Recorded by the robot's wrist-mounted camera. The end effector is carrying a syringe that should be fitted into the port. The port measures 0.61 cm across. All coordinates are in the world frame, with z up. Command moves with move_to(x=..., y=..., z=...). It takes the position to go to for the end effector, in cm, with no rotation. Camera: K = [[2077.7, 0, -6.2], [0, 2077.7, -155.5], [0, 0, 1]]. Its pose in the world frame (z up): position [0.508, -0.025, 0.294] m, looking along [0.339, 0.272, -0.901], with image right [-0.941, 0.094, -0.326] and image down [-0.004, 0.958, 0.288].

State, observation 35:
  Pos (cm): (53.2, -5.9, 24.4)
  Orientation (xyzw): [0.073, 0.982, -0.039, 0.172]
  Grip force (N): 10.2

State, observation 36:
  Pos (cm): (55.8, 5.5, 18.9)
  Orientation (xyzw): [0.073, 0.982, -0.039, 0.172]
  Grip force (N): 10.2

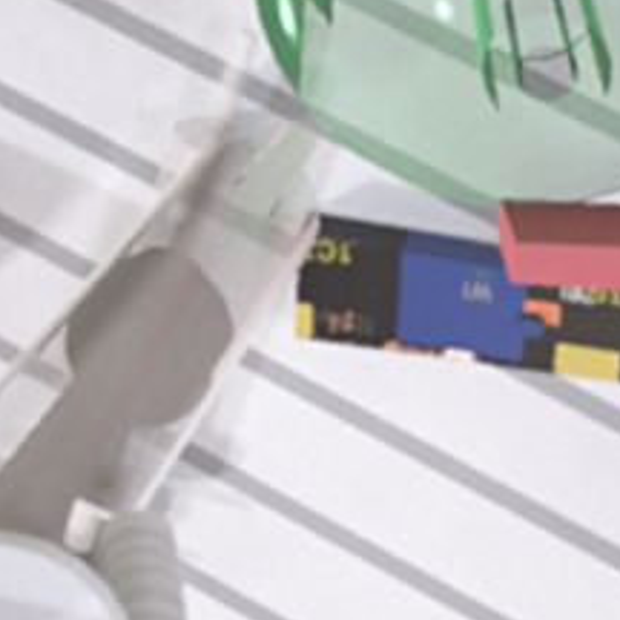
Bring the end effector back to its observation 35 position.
move_to(x=53.2, y=-5.9, z=24.4)

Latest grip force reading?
10.2 N
